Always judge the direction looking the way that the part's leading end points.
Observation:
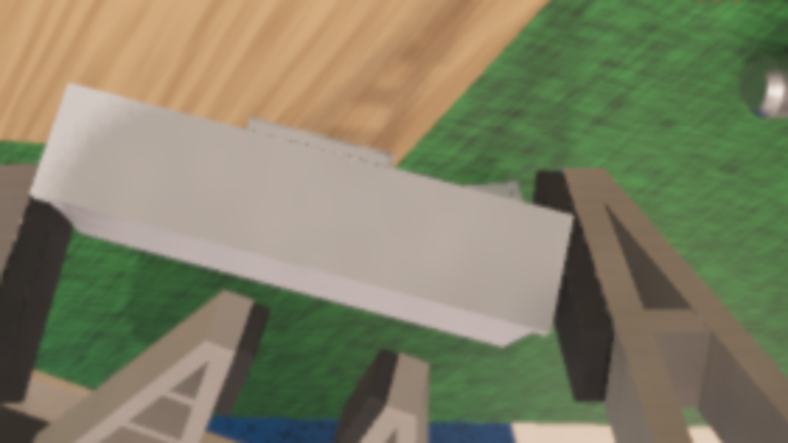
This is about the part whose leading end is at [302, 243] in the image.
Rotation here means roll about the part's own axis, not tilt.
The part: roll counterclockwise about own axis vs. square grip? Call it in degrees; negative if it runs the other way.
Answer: -14.6

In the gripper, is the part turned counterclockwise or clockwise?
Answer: clockwise
